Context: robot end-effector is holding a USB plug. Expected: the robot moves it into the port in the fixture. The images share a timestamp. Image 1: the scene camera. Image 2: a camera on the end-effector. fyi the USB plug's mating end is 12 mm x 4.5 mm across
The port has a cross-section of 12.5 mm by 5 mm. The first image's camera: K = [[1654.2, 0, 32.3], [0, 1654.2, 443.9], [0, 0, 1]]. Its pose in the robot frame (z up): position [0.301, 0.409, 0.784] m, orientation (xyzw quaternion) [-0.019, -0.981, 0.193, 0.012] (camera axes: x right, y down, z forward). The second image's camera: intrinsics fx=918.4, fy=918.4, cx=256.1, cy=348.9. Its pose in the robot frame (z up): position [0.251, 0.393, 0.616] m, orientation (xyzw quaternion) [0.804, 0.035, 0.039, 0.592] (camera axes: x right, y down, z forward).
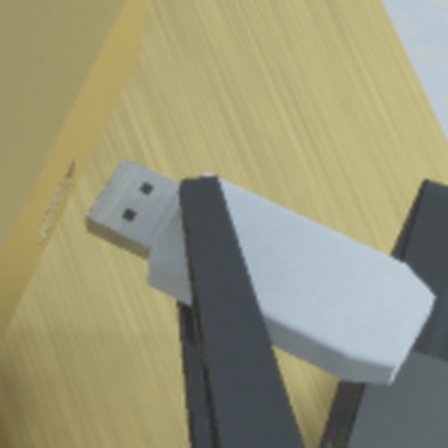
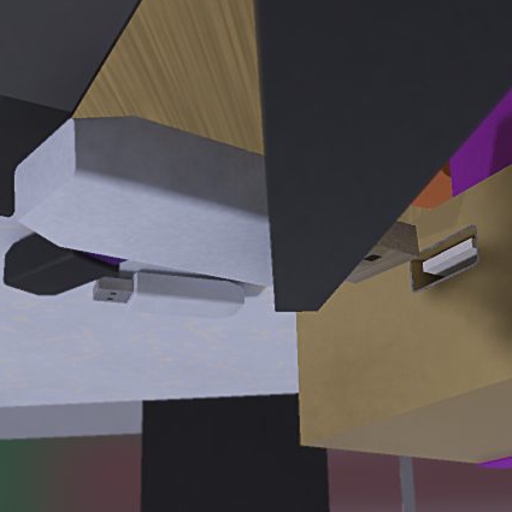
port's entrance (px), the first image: [56, 201]
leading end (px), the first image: [104, 194]
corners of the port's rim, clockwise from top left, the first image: [73, 159], [72, 177], [40, 243], [40, 226]
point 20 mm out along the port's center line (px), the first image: [180, 248]
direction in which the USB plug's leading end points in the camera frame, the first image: [-0.86, -0.45, 0.25]
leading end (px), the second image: [385, 255]
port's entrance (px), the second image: [442, 260]
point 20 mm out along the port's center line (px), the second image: [321, 230]
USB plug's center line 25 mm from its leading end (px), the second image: [242, 220]
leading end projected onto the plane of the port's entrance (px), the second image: [418, 263]
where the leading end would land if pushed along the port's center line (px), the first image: [68, 180]
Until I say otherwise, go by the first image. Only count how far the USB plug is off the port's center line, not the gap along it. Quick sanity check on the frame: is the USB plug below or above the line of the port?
Above
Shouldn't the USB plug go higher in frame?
No
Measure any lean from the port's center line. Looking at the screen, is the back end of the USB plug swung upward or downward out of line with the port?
downward
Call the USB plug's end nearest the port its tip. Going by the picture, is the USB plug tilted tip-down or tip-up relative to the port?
tip-up
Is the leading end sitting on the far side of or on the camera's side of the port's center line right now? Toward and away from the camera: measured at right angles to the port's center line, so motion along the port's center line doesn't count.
far side
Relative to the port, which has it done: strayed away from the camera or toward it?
away
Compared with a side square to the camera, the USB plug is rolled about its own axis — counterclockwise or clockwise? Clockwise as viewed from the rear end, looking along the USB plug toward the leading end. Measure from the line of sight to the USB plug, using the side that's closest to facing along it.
clockwise
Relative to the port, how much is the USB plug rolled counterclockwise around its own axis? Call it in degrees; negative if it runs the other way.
0.0
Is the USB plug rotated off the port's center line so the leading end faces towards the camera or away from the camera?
away
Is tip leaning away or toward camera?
away
